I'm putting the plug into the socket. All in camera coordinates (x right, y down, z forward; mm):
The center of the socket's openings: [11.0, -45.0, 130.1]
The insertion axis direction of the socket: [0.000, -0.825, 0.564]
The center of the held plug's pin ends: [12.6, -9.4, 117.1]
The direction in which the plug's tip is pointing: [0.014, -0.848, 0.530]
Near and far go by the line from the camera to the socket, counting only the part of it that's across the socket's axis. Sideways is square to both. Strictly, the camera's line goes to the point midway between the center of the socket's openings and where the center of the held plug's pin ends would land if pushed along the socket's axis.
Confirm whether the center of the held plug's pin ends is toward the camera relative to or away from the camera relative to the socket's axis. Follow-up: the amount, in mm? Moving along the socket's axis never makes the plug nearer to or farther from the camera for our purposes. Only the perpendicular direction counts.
Away, 9 mm

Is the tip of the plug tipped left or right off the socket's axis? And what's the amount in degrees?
Right, 1°

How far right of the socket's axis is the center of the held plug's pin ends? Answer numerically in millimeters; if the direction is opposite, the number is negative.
0

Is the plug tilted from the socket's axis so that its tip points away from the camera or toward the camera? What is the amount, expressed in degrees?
Toward, 2°
